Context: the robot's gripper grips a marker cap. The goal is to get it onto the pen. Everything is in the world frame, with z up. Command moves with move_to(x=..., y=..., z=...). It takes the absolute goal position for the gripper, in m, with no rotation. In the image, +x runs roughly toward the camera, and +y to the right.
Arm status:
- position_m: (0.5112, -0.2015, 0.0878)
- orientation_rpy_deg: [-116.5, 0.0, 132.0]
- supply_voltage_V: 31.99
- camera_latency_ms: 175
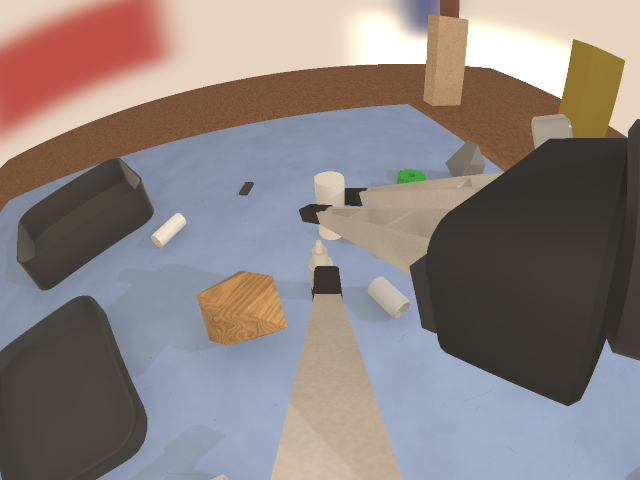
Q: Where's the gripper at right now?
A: (0.5112, -0.2015, 0.0878)

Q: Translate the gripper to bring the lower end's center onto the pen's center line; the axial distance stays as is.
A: move_to(x=0.5098, y=-0.2113, z=0.0878)
